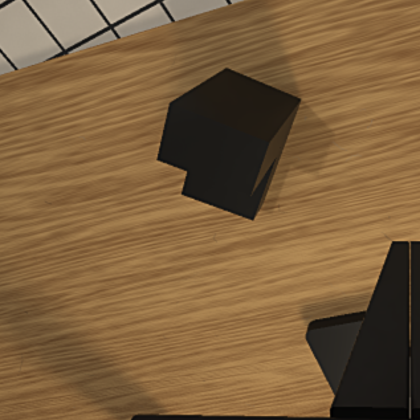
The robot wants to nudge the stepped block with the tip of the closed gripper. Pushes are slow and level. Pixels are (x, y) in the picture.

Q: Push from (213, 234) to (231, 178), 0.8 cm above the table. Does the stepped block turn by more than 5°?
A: No

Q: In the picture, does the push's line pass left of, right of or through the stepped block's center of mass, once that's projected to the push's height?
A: Through it

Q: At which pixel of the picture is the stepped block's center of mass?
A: (236, 141)
